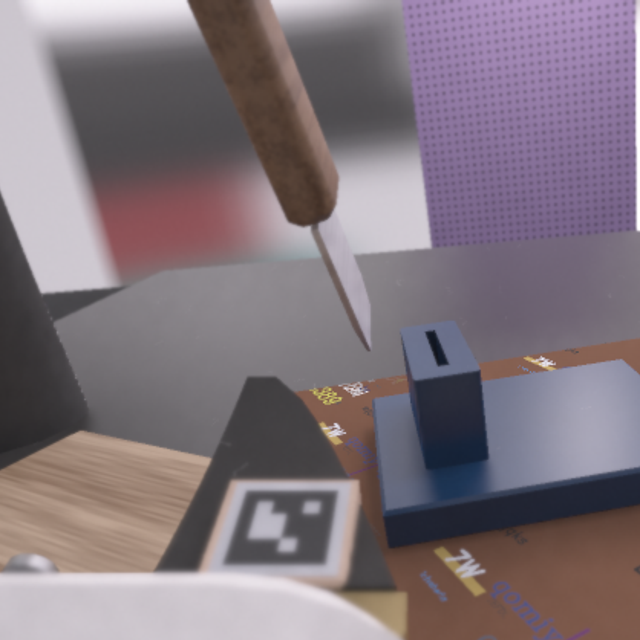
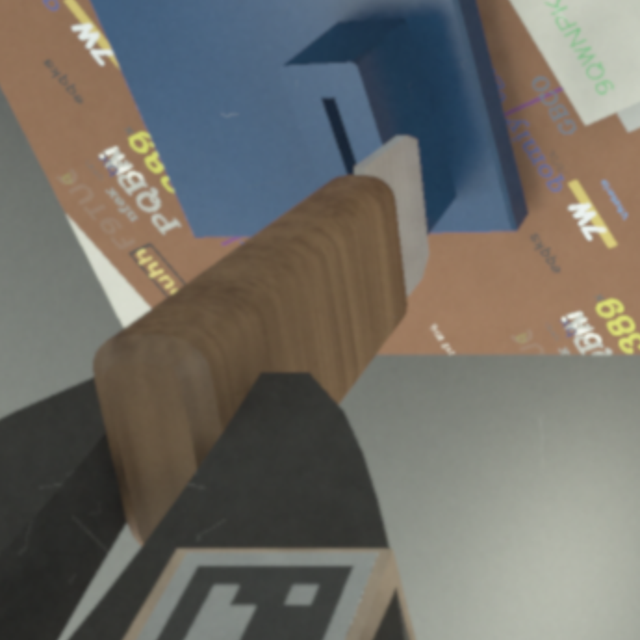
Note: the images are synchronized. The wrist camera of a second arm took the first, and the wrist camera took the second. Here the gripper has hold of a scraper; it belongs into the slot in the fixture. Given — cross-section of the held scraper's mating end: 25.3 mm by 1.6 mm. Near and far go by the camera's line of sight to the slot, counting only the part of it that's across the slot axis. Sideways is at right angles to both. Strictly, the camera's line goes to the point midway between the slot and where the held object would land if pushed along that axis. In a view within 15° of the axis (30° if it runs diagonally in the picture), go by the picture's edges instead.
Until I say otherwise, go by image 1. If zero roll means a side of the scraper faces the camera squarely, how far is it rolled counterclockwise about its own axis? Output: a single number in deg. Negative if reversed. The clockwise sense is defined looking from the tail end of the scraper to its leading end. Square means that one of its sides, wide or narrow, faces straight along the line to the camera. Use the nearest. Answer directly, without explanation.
-11.6
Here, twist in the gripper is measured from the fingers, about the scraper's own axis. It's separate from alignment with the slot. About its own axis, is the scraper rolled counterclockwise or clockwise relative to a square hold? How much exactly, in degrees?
0.2 deg clockwise
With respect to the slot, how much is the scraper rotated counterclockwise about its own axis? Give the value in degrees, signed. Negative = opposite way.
-5.4
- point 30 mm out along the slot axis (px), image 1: (420, 224)
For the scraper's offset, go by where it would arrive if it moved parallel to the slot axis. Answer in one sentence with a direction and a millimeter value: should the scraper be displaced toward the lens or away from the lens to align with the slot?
It should be displaced 3.4 mm toward the lens.
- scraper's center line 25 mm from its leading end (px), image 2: (383, 235)
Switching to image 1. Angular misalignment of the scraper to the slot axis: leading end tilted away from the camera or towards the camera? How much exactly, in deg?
14.1 deg away
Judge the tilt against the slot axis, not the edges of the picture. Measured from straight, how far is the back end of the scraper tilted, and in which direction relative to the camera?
14.1°, toward the camera
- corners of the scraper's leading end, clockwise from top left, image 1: (367, 306), (370, 305), (371, 350), (367, 351)
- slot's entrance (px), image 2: (350, 164)
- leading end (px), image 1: (369, 327)
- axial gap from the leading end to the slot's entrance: 6.3 mm
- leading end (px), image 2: (420, 197)
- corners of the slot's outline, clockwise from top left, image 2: (320, 97), (334, 97), (378, 227), (365, 227)
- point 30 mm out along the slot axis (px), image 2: (271, 247)
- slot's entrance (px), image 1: (436, 346)
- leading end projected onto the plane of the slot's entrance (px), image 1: (373, 351)
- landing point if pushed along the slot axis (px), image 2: (433, 181)
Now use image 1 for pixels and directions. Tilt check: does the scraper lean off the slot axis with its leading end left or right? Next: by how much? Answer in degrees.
11.1 deg right
